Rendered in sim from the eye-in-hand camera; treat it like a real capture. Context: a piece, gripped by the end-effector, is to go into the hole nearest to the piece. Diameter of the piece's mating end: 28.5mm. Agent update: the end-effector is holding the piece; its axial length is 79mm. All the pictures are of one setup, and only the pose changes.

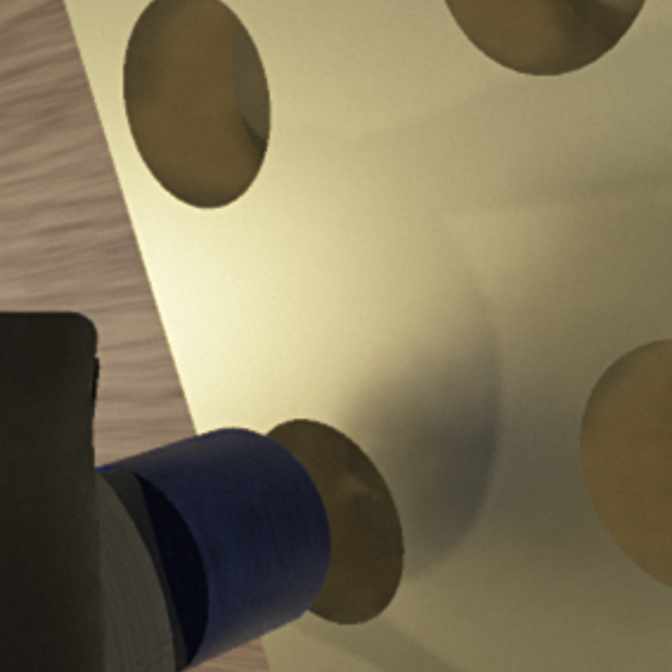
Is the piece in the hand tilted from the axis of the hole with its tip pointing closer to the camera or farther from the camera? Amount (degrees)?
7° farther

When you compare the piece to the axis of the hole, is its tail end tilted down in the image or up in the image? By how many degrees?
1° up

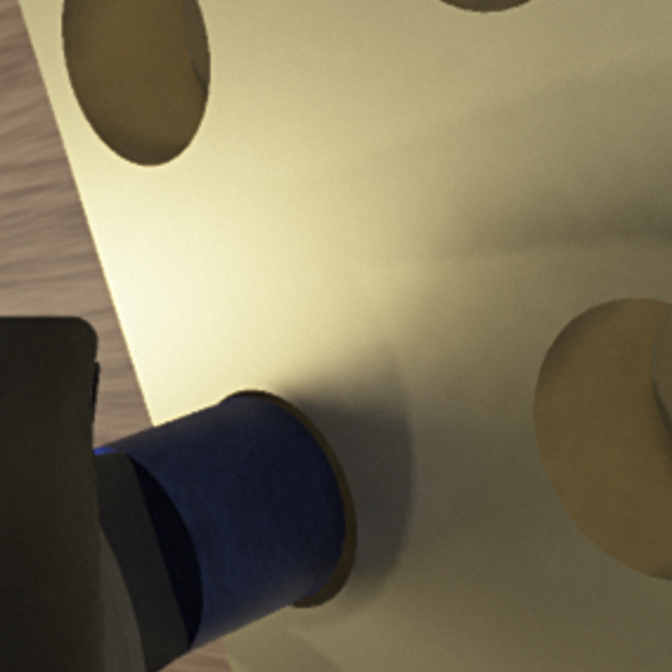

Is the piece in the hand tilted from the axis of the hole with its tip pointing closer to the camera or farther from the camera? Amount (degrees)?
0°

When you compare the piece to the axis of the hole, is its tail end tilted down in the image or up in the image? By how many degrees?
0°

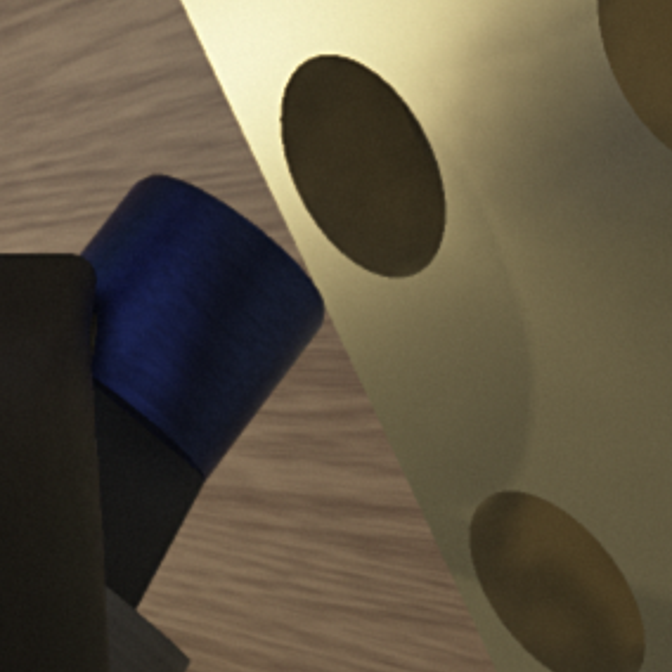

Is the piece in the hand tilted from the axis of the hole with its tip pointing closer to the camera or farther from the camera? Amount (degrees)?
14° closer

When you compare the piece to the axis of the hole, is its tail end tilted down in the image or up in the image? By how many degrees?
23° down

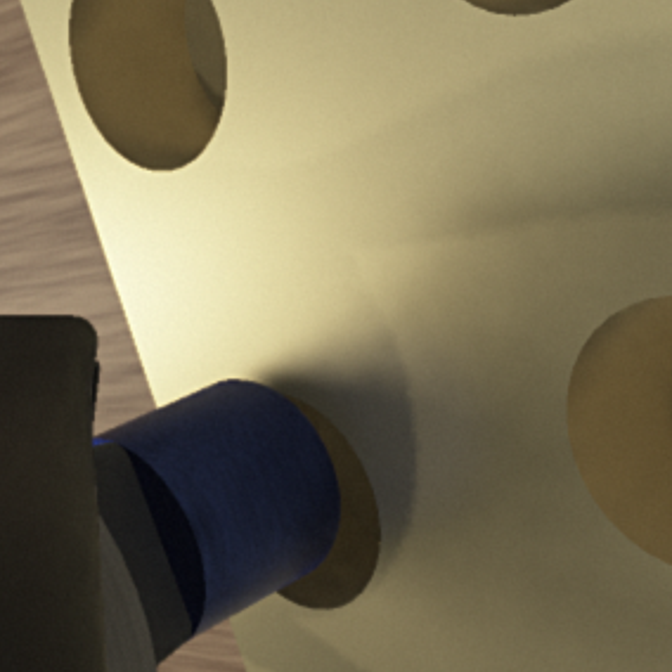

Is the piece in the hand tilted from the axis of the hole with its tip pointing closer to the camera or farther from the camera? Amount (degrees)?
2° closer

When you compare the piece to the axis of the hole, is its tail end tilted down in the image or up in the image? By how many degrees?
2° down

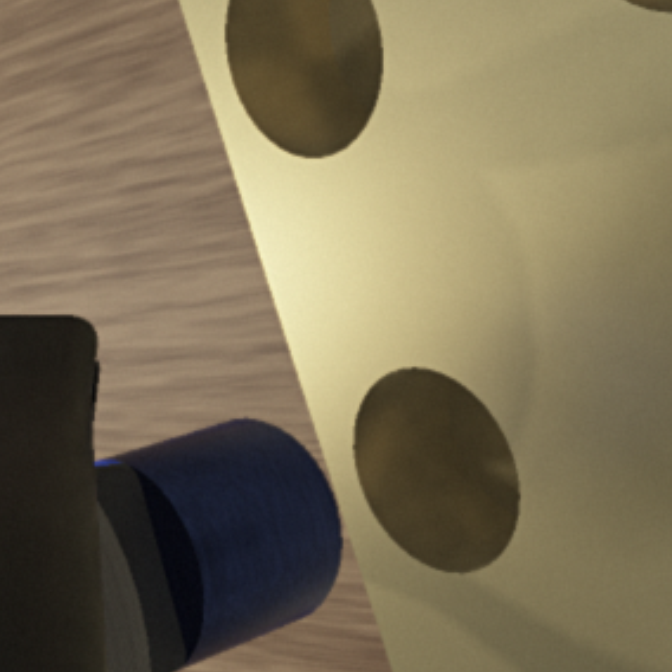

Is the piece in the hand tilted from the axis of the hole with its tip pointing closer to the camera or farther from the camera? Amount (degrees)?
2° farther

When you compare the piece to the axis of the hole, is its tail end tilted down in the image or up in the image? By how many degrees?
3° up

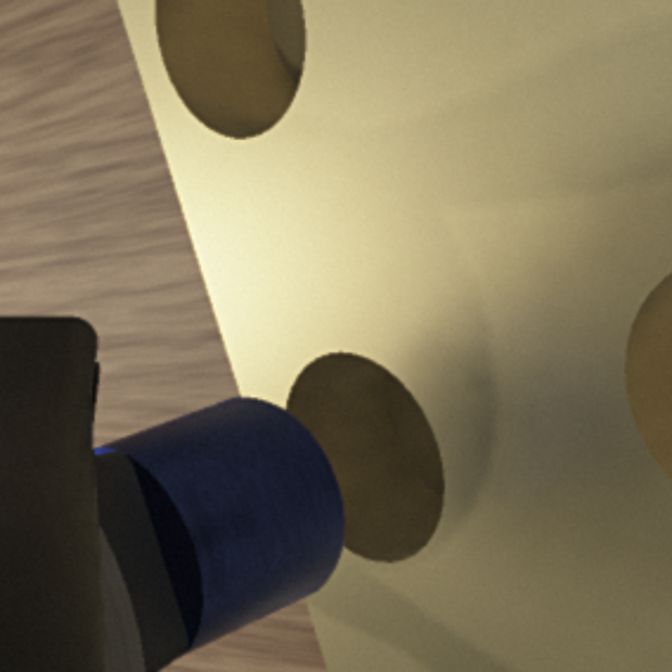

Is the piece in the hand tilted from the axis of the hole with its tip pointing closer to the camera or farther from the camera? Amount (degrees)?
0°

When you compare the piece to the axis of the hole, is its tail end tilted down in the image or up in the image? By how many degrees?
0°

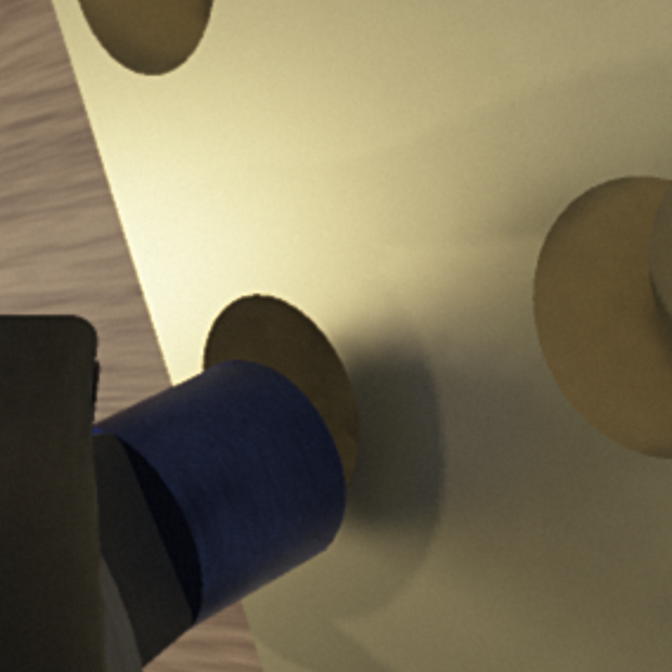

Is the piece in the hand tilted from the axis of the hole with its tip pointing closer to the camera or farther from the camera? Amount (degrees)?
4° closer

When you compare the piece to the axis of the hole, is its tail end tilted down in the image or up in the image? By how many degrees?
5° down

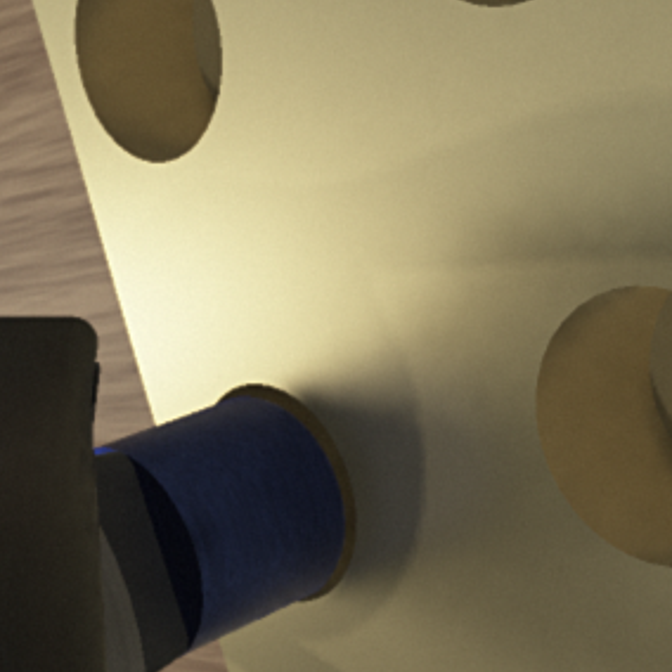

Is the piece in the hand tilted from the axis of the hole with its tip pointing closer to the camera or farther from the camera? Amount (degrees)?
1° closer

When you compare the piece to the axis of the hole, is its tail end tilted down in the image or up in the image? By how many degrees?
2° down
